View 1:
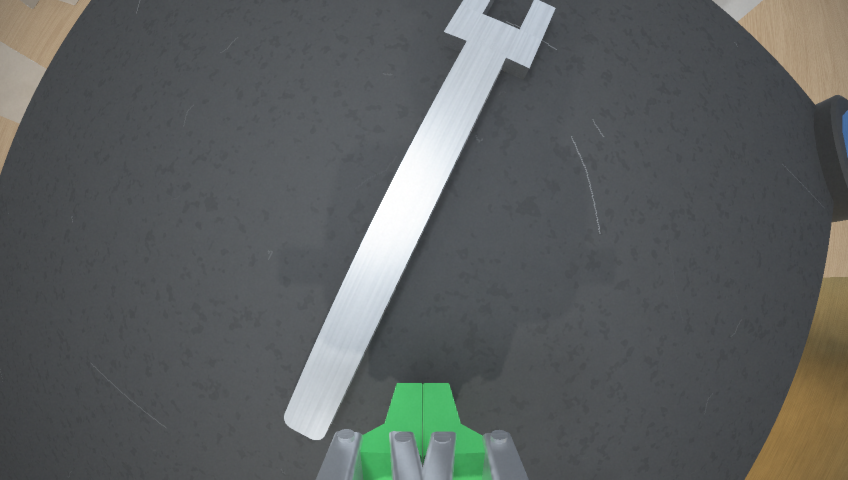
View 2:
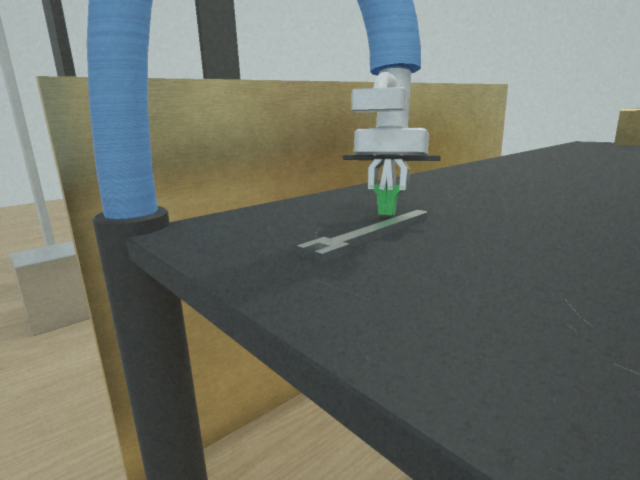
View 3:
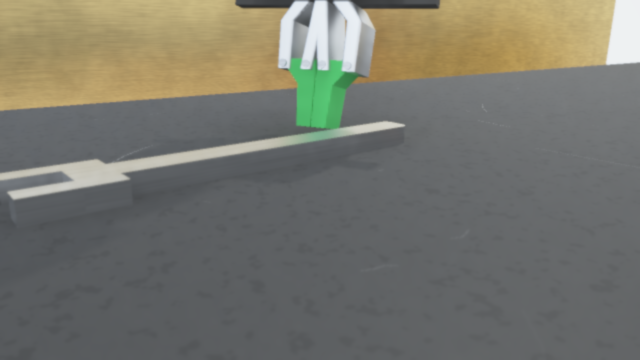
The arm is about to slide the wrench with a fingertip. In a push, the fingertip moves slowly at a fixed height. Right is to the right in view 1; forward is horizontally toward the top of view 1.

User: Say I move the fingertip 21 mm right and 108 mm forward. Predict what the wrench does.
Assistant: It slides along with almost no turn.

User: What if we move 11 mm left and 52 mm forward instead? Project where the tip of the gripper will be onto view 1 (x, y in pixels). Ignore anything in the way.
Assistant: (389, 265)

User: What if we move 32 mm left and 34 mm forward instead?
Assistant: (332, 314)
